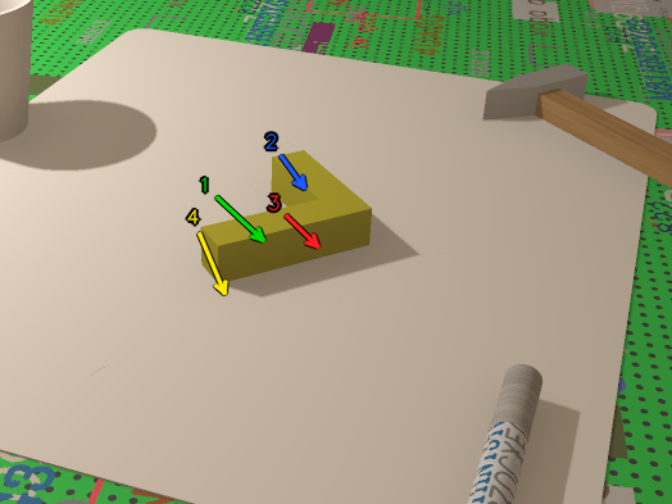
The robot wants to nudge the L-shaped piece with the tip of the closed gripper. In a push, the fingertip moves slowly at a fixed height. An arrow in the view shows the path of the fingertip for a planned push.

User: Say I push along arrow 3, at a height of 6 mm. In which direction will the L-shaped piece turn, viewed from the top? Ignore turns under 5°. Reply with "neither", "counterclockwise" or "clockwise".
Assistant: neither
